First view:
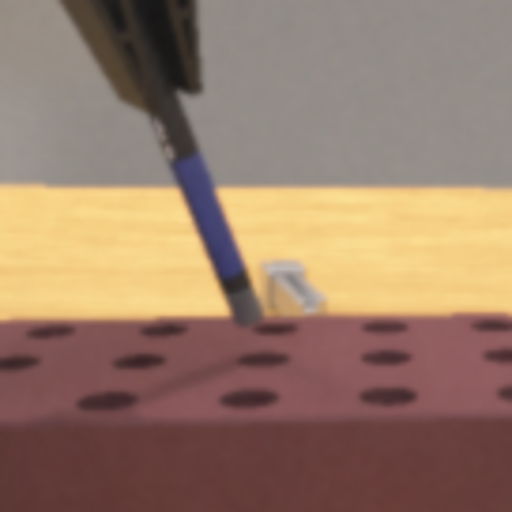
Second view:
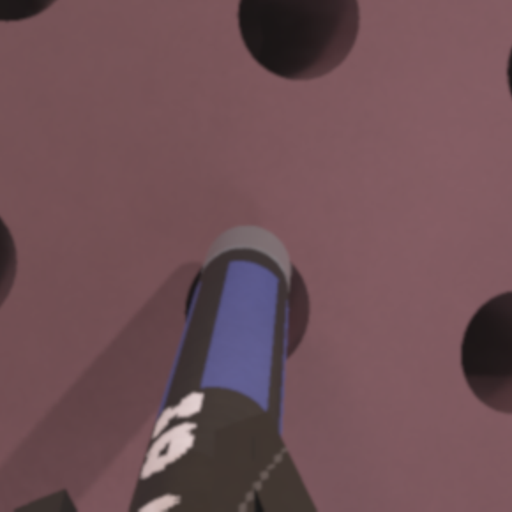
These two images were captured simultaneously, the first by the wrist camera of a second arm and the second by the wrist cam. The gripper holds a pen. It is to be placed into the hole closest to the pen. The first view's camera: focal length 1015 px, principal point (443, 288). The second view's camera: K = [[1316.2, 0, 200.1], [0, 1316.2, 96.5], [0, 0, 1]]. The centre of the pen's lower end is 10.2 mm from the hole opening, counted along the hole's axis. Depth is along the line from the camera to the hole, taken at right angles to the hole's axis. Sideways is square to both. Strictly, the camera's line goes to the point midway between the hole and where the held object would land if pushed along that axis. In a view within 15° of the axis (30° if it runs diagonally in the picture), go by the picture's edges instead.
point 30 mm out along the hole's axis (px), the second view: (335, 353)
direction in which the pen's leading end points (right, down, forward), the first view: [0.27, 0.87, 0.41]
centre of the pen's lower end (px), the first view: (250, 320)
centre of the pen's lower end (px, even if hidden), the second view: (248, 264)
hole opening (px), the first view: (264, 359)
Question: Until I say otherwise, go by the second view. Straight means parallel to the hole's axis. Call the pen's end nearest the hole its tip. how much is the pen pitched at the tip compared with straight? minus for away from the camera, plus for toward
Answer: -14°
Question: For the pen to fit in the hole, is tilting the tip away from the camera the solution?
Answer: No
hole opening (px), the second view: (248, 310)
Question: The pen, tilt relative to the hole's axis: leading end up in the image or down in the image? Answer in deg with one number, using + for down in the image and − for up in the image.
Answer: -15
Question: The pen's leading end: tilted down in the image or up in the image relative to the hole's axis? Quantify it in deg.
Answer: up, 15°
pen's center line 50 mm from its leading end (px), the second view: (217, 439)
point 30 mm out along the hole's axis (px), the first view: (260, 257)
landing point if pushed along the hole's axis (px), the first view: (252, 354)
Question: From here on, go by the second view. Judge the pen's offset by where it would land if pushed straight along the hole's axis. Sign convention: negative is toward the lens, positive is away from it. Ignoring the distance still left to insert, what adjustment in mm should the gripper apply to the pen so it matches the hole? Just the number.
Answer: 5.4
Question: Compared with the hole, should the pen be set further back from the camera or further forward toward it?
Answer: Further back
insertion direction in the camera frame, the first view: [0.00, 0.98, 0.21]
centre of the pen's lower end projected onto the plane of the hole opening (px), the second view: (223, 255)
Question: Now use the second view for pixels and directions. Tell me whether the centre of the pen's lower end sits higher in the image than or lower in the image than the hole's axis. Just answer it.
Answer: higher
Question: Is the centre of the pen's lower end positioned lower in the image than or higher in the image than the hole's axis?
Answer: higher
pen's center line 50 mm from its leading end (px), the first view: (186, 162)
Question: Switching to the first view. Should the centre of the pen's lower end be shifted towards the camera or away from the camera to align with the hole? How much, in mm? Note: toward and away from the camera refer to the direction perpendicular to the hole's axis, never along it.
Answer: towards, 6.3 mm
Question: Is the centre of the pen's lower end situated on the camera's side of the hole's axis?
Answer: no
